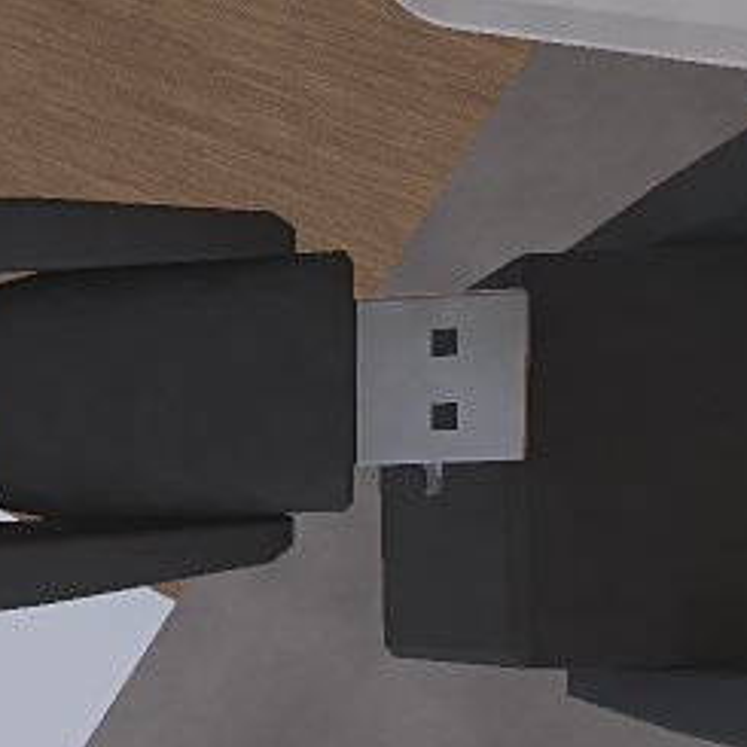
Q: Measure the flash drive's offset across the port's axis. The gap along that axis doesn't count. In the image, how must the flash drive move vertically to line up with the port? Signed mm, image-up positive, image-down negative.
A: -3.3 mm

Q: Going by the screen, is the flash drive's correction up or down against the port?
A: The correction is down on the screen.

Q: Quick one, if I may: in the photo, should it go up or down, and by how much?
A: Down, 3.3 mm

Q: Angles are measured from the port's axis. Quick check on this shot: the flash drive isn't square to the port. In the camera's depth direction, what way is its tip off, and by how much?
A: Toward the camera, 11°

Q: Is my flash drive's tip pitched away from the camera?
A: No.

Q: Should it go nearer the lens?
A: No

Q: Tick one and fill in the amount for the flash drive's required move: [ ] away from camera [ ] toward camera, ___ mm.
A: Away from camera, 27.2 mm
